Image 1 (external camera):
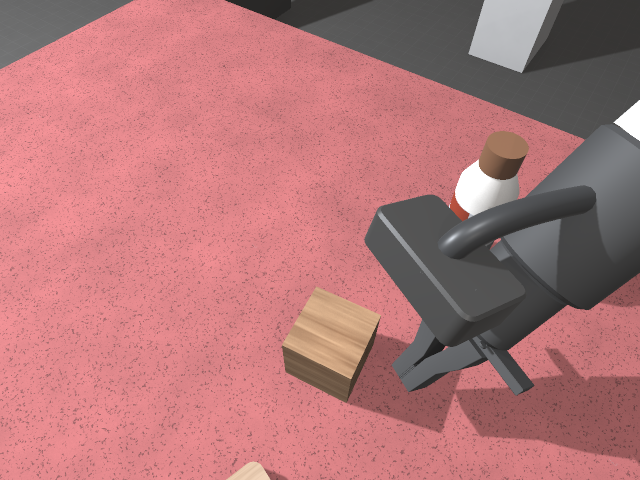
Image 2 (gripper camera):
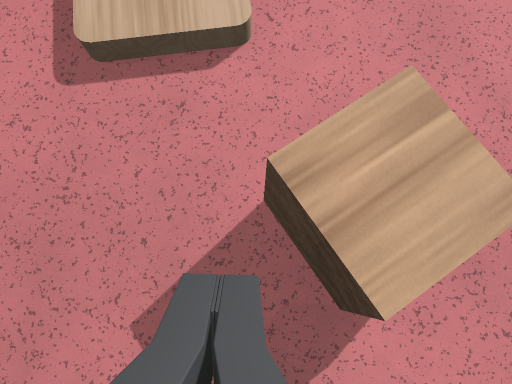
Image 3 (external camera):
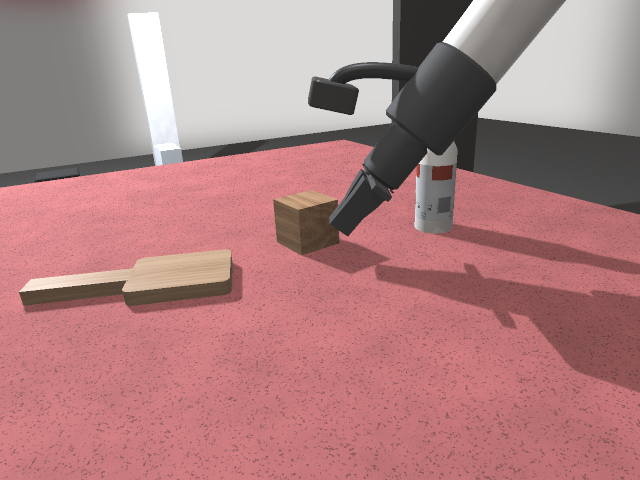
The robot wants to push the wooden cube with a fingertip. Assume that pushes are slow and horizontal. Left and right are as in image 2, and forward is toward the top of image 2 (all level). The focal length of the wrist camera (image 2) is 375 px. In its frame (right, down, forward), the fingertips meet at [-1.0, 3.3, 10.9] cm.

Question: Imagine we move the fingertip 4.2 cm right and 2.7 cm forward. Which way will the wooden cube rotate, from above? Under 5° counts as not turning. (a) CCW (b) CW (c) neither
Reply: c

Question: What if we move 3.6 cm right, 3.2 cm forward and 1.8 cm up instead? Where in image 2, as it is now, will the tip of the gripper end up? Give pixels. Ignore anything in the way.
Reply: [354, 182]
